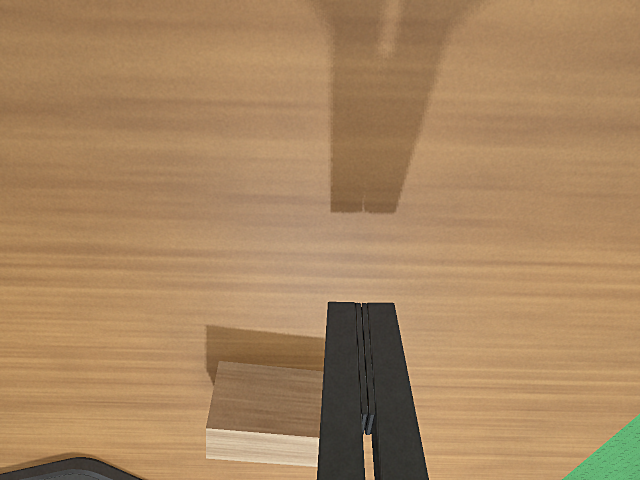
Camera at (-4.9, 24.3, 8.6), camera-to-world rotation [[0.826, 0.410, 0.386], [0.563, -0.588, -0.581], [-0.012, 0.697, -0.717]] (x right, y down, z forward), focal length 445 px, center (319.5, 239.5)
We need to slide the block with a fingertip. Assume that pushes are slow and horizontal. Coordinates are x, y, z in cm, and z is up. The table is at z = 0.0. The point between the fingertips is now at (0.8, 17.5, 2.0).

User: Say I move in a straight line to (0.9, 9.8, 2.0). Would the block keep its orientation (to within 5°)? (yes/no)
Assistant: no

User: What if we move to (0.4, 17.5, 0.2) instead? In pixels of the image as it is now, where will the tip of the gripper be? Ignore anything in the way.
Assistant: (342, 252)

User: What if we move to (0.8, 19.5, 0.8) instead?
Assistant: (409, 228)
